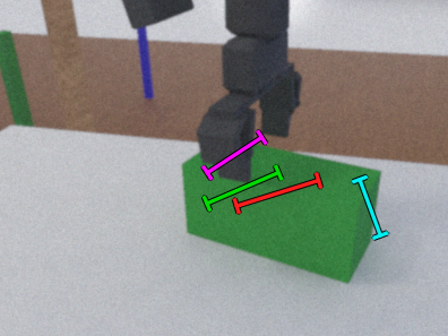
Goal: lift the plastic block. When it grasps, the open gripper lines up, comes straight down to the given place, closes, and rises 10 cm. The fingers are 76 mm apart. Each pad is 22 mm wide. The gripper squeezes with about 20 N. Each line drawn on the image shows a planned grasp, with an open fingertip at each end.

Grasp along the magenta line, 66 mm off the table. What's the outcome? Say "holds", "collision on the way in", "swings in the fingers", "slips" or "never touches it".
never touches it
